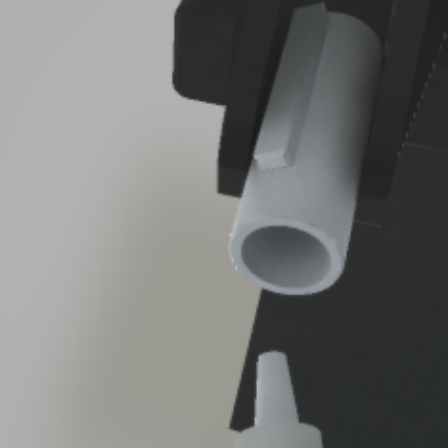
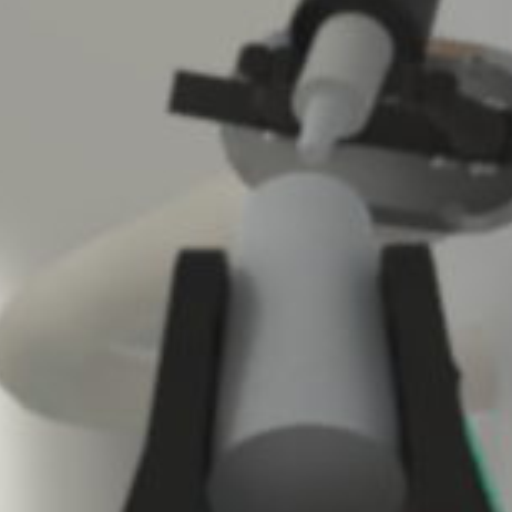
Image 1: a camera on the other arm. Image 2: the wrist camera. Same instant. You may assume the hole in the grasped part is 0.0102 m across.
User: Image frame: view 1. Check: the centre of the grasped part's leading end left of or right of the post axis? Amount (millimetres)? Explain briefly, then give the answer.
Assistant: Leading end at (285, 257), post at (271, 357)
Gap along the axis ≈ 12.1 mm
Pushed straight on, it lands at (294, 357)
Its miss has a component of 22.0 px right
Scale that way ≈ 9.46 px/mm
Offset = 22.0 / 9.46 = 2.3 mm
So: Right, 2.3 mm
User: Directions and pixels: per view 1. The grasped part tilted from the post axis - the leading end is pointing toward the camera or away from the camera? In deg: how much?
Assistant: Toward, 14°
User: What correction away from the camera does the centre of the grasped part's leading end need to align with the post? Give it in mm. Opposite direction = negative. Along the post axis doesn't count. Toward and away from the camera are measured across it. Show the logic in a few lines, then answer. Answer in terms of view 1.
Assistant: View 1: leading end at (285, 257), post at (271, 357)
View 2: leading end at (303, 229), post at (310, 155)
Let g be the gap along the axis, d the offset away from view 1's camera, and s the offset to the right in view 1
s ≈ 2.3 mm
In view 1 it looks 10.8 mm out along the axis: 0.92 g - 0.4 d = 10.8
In view 2 it looks 7.1 mm out along the axis: 0.65 g - 0.74 d - 0.16 s = 7.1
Solving: g = 11.9 mm, d = 0.4 mm
So: -0.4
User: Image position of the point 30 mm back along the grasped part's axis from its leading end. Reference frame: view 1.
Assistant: (326, 87)
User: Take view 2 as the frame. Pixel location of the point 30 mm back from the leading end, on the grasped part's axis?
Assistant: (306, 427)
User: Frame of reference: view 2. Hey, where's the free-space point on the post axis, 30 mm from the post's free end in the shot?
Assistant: (222, 359)
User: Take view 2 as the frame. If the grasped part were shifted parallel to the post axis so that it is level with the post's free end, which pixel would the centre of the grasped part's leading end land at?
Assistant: (332, 155)
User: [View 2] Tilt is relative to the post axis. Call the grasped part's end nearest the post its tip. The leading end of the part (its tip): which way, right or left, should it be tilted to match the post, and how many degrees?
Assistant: Right, 11°
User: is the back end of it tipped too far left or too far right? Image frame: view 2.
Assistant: right
